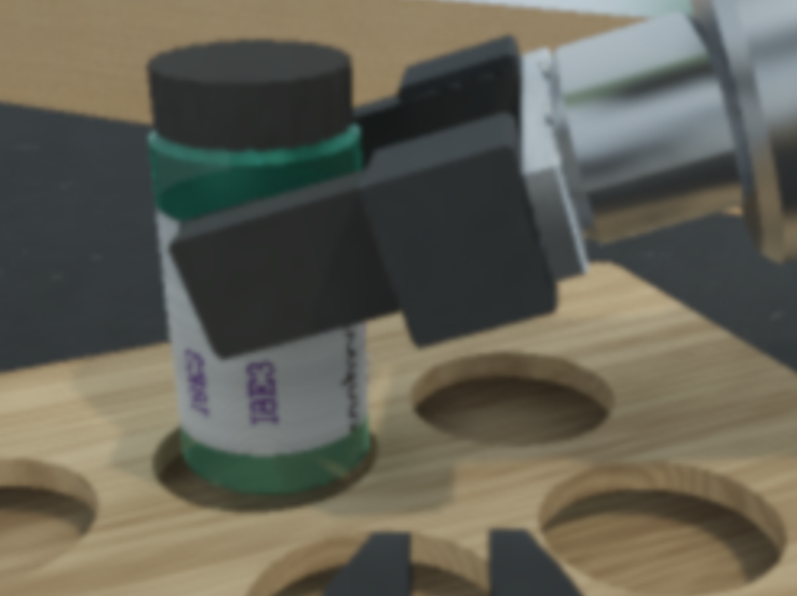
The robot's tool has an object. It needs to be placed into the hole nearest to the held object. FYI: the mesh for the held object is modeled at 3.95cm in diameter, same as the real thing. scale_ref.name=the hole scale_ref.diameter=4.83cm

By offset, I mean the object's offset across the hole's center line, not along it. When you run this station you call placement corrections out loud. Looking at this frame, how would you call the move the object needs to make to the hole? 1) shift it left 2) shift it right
1
